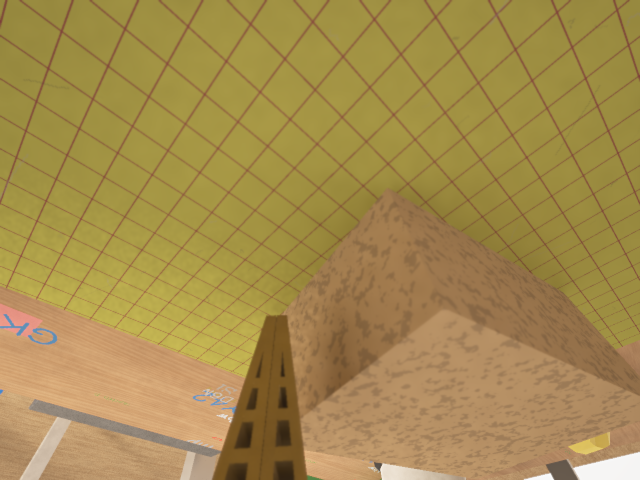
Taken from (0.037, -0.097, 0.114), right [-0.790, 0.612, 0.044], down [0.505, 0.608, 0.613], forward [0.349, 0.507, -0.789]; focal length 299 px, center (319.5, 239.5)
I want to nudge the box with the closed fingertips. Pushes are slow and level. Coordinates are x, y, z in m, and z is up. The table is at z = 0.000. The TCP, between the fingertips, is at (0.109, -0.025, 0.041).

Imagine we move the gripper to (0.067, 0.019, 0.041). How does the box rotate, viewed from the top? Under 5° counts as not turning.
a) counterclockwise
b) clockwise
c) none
b

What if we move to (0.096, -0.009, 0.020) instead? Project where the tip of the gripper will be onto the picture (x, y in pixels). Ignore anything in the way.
(326, 294)

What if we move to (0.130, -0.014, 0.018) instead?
(265, 315)
